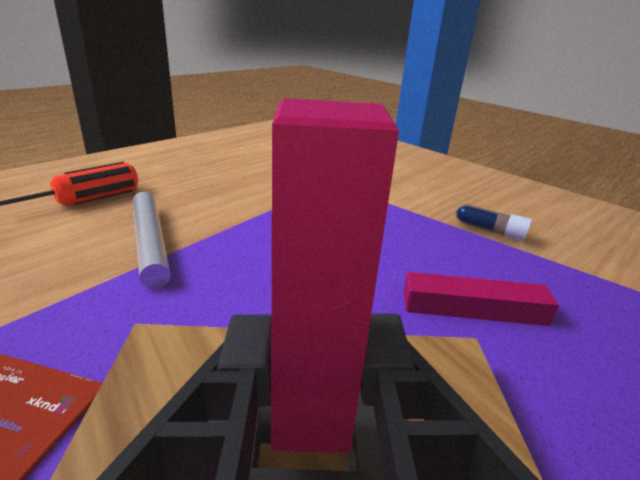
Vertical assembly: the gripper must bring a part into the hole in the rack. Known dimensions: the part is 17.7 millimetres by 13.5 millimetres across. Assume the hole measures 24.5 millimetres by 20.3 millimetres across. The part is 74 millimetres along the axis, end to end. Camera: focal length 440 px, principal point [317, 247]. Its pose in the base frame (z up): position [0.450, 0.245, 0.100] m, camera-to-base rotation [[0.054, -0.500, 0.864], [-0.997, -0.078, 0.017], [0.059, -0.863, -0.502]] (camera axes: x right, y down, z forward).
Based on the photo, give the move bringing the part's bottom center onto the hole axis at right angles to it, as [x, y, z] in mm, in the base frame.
[2.8, 1.1, 0.0]
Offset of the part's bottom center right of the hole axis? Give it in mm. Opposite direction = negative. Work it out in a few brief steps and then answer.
Bottom at [310, 428], hole at [306, 430]
Gap along the axis ≈ 4.7 mm
Pushed straight in, it lands at [309, 441]
Its miss has a component of 4.3 px right
Scale that way ≈ 4.09 px/mm
Offset = 4.3 / 4.09 = 1.1 mm
Answer: 1.1
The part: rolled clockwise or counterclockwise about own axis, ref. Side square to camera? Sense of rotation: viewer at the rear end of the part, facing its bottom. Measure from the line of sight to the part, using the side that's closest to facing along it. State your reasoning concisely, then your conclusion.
Across its bottom, its midline runs from [276, 427] to [344, 429]
Square to the camera, that would run from [277, 425] to [344, 431]
So it's rolled about 3° counterclockwise
Answer: counterclockwise
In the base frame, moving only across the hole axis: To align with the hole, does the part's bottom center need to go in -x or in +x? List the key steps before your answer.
Move right ≈ -1.0 mm, along [0.01, -1.00, 0.00]
Move away from the camera ≈ 2.8 mm, along [1.00, 0.01, 0.00]
x: -1.0 × 0.01 + 2.8 × 1.0 = 2.8 mm
Answer: +x
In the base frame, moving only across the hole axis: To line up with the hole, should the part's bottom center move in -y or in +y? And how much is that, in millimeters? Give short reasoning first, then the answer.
Move right ≈ -1.0 mm, along [0.01, -1.00, 0.00]
Move away from the camera ≈ 2.8 mm, along [1.00, 0.01, 0.00]
y: -1.0 × -1.0 + 2.8 × 0.01 = 1.0 mm
Answer: 1.0 mm +y
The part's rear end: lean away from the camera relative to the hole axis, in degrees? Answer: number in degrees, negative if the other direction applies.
0
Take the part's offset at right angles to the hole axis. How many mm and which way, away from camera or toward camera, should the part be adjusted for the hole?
2.8 mm away from the camera.
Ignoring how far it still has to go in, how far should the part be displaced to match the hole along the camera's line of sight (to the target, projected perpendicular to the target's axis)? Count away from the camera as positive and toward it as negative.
+2.8 mm
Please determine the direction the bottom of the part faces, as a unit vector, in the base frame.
[0.01, 0.00, -1.00]
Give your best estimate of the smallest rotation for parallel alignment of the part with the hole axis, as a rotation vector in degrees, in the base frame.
[0, 0, 0]
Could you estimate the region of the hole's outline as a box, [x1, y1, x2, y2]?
[251, 396, 359, 471]
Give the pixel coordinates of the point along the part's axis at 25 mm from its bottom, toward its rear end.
[316, 350]
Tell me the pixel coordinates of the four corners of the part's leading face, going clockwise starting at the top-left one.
[278, 407], [343, 409], [345, 452], [274, 449]
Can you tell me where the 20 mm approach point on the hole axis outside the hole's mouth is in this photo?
[310, 372]
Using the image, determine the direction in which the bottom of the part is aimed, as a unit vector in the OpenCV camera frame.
[-0.06, 0.86, 0.51]
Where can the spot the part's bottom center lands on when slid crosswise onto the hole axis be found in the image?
[307, 418]
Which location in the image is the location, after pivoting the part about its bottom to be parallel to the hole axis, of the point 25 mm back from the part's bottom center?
[316, 349]
